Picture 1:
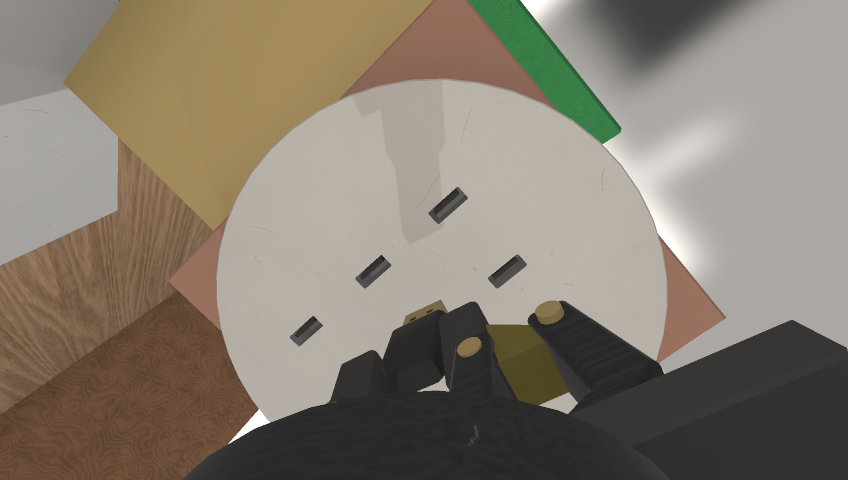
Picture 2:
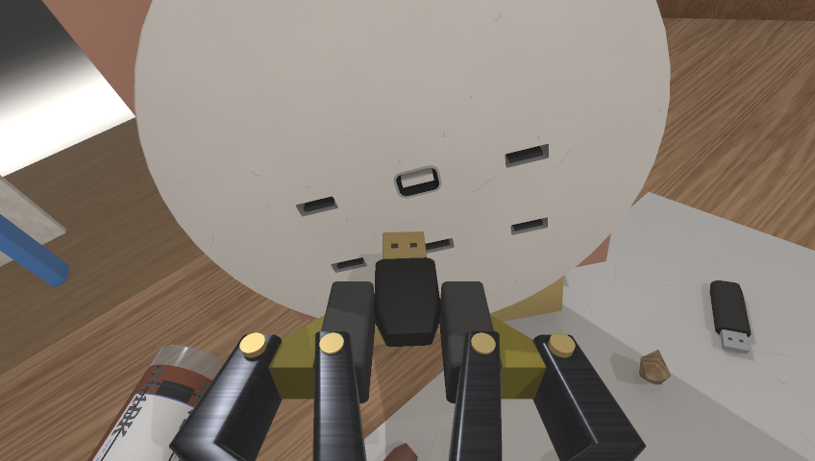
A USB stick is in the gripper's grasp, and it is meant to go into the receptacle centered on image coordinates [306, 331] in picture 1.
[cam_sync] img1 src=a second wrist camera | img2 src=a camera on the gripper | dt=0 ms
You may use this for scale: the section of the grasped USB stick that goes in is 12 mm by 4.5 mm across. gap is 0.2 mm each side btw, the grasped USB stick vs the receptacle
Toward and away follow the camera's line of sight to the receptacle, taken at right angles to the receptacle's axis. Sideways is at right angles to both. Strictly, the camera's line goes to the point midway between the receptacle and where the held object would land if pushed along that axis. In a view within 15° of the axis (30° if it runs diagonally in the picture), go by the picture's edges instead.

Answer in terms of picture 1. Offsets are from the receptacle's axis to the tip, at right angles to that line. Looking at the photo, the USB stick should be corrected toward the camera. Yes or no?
No
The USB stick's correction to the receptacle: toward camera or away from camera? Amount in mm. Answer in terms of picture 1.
Away from camera, 31.0 mm.
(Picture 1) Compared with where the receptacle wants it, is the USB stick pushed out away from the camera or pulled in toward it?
Pulled in
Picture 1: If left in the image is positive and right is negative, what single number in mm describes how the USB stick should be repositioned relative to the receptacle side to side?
+31.3 mm
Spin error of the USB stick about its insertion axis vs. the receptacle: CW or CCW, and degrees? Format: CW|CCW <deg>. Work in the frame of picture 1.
CW 14.5
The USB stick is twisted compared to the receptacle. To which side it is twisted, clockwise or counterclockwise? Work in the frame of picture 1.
Clockwise
